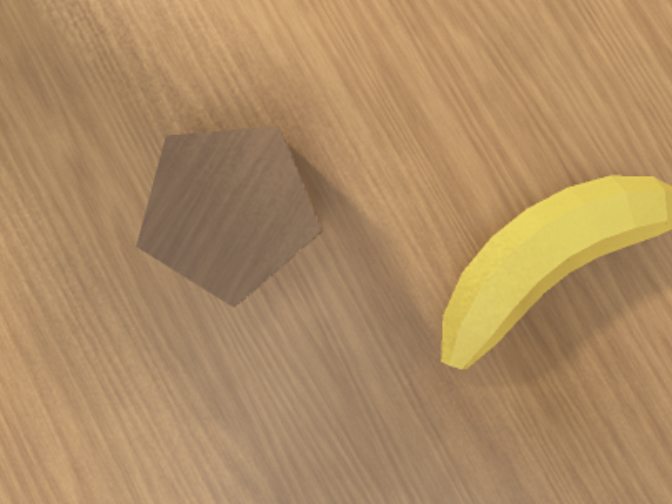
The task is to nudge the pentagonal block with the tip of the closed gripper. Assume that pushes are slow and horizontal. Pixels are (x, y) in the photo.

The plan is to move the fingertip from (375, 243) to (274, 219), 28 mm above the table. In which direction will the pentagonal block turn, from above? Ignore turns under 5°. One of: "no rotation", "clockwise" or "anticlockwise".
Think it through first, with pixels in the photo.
In the photo, it goes mostly left.
The center of mass is at (235, 210).
The push's line passes through the center of mass.
Pushing left, through the center of mass, slides it with almost no turn.
Answer: no rotation
